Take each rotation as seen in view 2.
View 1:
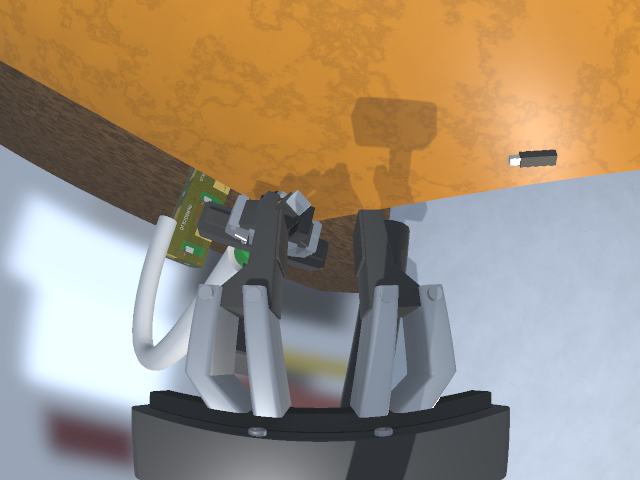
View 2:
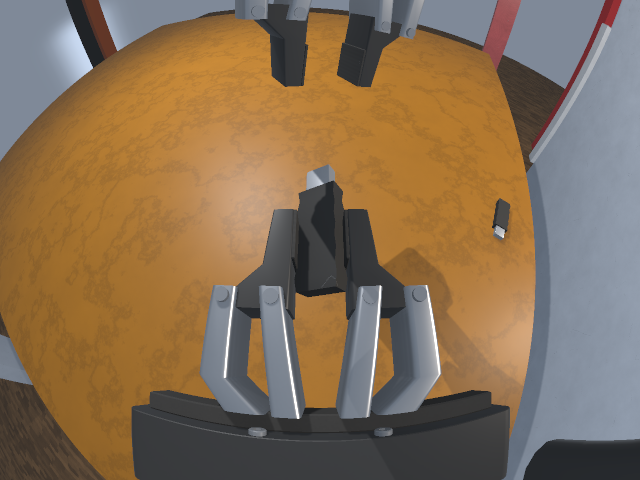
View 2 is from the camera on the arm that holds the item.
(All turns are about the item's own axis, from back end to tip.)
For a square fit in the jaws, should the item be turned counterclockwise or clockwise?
clockwise
